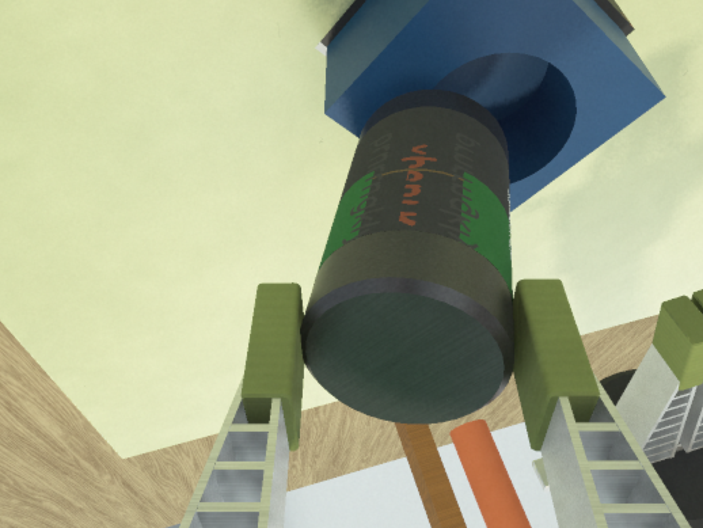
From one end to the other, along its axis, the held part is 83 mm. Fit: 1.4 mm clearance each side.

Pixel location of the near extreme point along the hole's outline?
[482, 56]

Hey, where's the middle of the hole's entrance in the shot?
[494, 126]

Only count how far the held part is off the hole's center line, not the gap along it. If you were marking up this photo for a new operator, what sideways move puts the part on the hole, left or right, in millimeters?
Right, 20.2 mm

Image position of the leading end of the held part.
[431, 155]

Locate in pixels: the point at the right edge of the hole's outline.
[576, 104]

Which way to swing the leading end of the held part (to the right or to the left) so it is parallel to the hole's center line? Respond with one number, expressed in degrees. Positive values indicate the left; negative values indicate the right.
8

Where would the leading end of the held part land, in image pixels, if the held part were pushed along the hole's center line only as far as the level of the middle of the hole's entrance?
[428, 141]

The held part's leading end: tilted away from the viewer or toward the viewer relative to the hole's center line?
Away

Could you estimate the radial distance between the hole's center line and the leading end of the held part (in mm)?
20.2
